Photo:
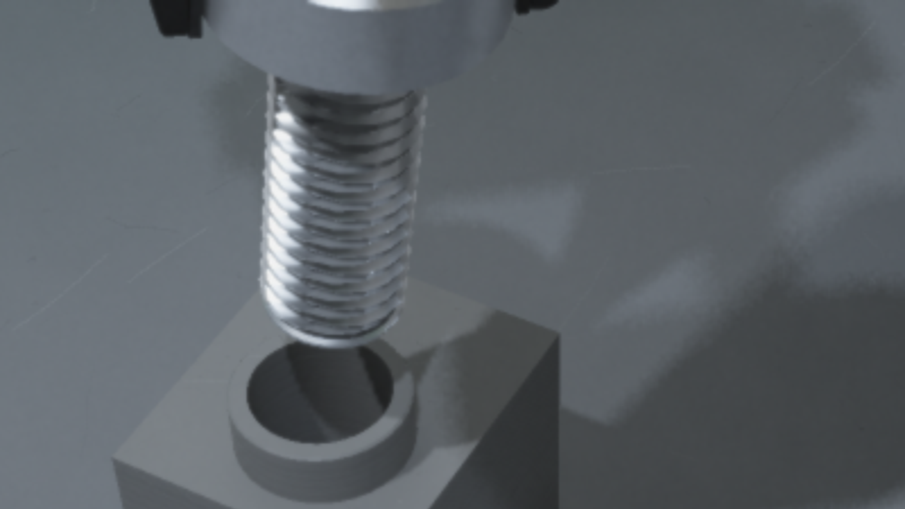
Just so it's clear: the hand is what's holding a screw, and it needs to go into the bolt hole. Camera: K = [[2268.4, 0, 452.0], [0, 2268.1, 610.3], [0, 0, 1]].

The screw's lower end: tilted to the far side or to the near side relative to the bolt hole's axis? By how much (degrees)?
Far side, 3°

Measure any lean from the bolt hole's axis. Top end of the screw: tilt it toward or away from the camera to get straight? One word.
away

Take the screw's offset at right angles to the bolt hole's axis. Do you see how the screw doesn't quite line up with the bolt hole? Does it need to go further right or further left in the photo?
It needs to go further left.

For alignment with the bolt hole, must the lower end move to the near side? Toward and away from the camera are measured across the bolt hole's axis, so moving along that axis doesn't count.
No

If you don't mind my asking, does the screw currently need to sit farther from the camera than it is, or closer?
farther

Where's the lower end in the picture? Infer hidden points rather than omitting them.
(331, 299)

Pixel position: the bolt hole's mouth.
(320, 389)

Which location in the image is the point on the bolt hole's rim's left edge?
(246, 396)

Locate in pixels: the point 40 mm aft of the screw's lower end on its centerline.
(349, 70)

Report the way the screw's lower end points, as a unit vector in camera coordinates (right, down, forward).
[-0.09, 0.59, 0.80]

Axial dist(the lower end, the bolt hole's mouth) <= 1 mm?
No

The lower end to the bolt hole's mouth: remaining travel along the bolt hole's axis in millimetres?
20.3 mm

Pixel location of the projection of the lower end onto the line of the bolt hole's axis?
(308, 286)

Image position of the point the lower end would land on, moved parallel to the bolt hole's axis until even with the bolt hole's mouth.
(342, 402)

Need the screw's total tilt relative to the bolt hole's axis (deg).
7°
